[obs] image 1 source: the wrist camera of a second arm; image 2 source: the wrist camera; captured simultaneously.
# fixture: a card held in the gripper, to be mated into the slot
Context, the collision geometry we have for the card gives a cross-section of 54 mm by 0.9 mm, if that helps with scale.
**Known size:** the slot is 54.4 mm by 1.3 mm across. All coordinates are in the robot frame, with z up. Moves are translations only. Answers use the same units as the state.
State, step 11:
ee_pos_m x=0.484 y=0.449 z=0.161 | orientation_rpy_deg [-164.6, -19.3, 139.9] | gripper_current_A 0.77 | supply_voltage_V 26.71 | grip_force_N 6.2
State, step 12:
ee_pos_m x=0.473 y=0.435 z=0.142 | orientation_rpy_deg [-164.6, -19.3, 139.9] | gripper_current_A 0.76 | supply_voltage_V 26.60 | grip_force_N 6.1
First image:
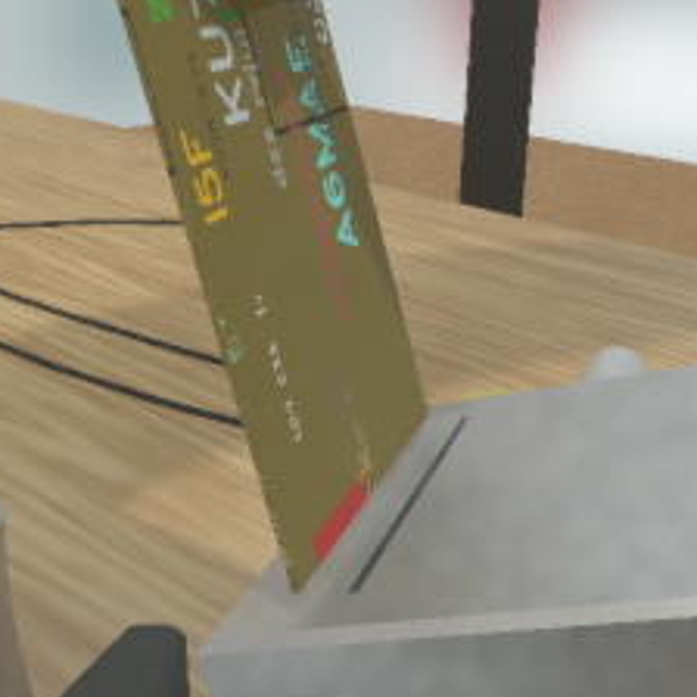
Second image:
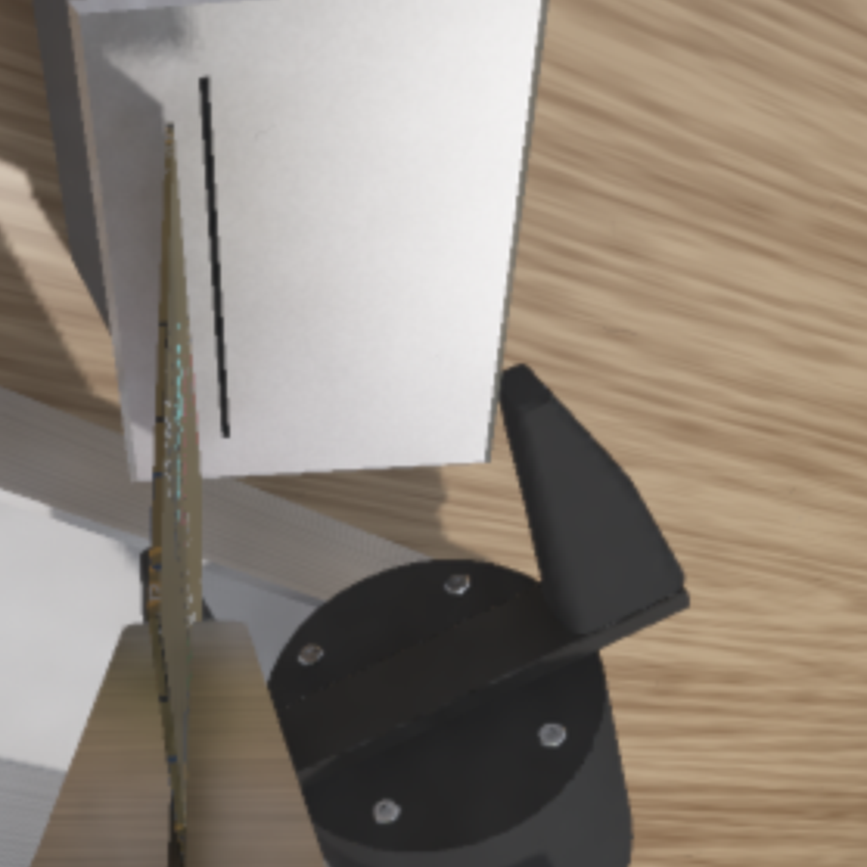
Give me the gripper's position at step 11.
x=0.484 y=0.449 z=0.161
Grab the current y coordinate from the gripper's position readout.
0.435 m
